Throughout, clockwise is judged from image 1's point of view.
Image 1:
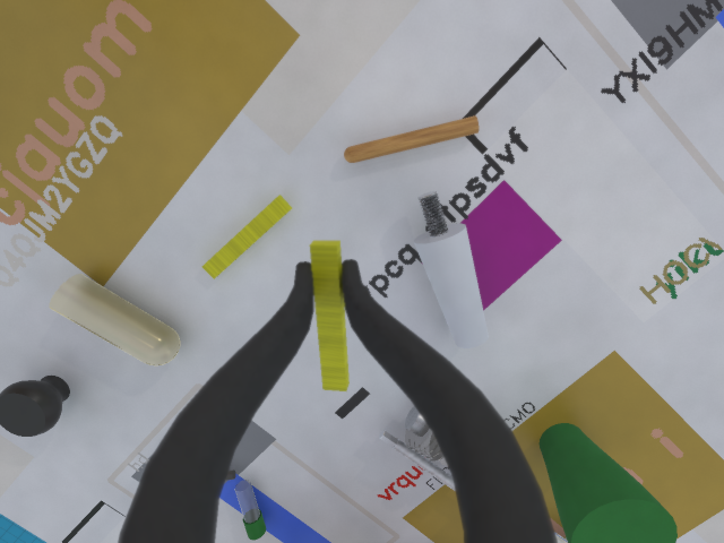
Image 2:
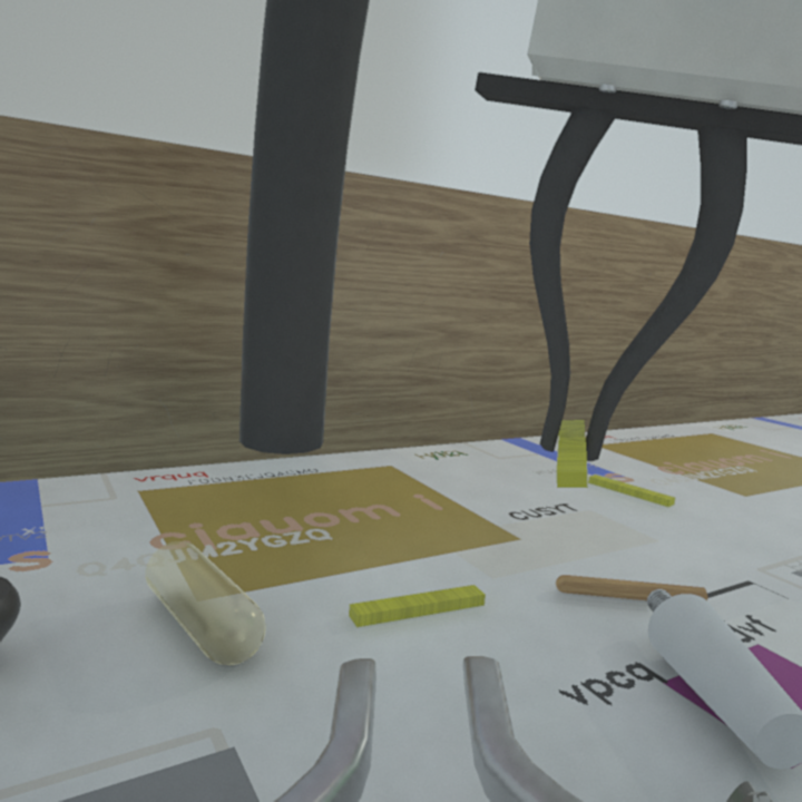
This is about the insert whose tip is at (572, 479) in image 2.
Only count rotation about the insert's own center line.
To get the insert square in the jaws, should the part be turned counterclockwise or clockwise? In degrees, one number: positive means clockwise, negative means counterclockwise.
-15.5

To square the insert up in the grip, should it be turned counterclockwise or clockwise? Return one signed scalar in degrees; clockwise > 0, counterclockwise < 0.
-15.5
